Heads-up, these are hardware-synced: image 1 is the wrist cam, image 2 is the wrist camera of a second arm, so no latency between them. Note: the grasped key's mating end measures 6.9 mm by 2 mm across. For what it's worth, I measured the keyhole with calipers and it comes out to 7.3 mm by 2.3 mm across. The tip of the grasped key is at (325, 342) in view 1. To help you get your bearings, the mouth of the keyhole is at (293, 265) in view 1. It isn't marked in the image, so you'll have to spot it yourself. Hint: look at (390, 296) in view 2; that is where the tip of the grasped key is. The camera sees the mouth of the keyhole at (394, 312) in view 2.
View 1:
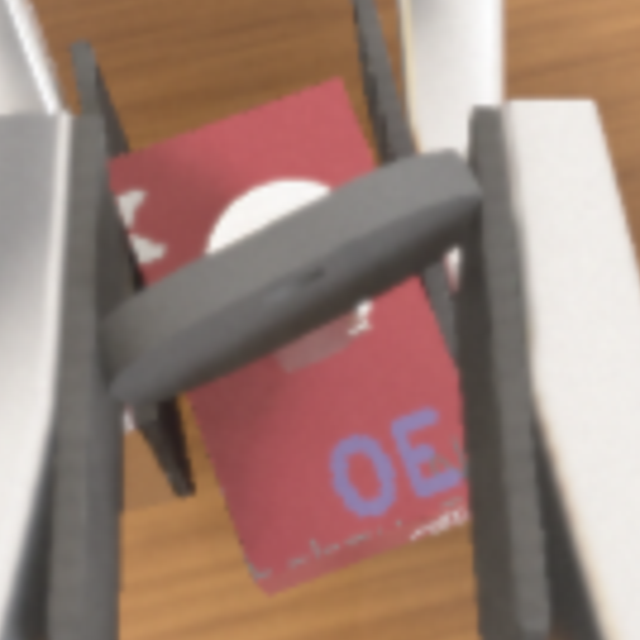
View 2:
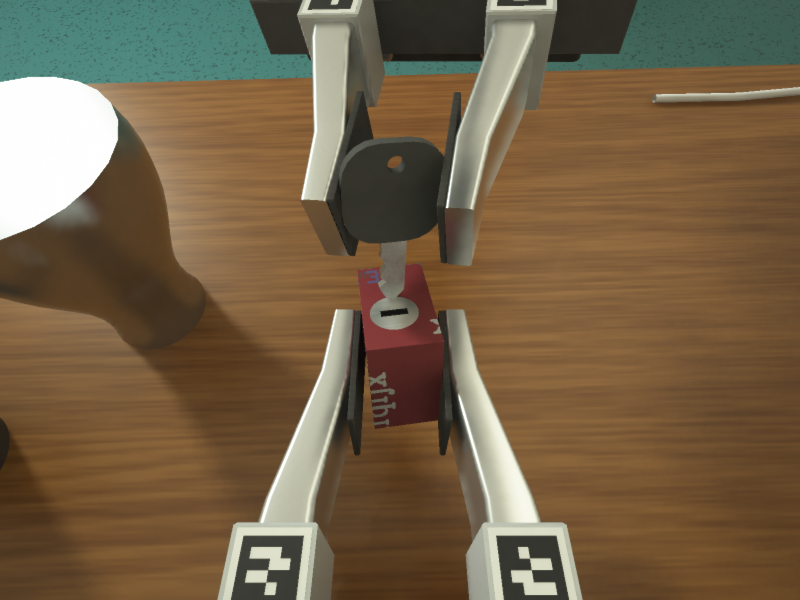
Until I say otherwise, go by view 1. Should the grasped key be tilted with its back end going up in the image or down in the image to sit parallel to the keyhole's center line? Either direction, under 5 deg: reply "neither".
neither
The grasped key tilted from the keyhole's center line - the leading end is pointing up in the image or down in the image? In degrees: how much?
up, 1 deg
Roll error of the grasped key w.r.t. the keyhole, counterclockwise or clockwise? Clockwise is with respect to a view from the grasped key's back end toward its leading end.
counterclockwise
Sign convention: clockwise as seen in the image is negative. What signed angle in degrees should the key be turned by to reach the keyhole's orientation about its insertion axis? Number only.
-6
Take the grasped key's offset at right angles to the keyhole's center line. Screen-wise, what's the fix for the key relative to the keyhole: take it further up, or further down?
Take it further up on the screen.
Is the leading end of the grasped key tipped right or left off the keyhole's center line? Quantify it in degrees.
right, 3 deg
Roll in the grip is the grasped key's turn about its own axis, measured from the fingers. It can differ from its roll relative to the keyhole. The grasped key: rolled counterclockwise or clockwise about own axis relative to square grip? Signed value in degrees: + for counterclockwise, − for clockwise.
26
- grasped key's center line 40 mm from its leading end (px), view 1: (279, 259)
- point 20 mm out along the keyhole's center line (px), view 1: (286, 212)
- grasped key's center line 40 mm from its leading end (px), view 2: (394, 155)
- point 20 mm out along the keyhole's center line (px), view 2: (391, 249)
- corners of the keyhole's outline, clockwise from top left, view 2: (380, 311), (407, 308), (408, 313), (381, 317)
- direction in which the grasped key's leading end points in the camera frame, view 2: [-0.04, 0.77, 0.64]
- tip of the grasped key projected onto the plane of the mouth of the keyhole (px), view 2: (390, 297)
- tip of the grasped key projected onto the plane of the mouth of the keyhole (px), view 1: (325, 343)
